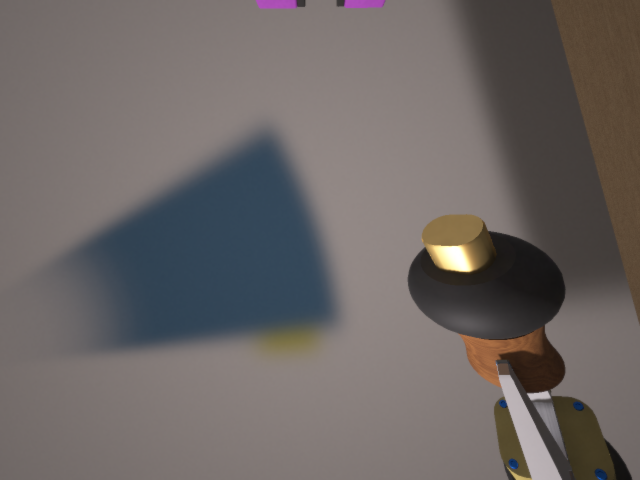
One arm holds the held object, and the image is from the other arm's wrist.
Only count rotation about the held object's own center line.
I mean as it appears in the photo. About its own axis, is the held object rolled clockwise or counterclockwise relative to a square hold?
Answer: clockwise

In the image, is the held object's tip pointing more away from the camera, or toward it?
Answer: toward
